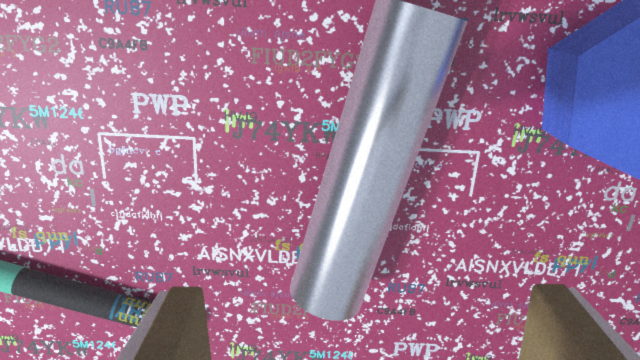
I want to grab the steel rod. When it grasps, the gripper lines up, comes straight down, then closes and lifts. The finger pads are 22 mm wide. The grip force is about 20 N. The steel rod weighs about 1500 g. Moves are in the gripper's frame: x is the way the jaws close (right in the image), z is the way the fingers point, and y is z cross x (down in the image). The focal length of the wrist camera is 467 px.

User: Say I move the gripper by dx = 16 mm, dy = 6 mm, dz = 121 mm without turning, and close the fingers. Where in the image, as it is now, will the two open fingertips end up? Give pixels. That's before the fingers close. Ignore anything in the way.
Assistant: [297, 172] and [454, 171]

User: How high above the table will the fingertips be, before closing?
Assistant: 23 mm

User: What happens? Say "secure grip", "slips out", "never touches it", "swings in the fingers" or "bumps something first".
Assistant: slips out
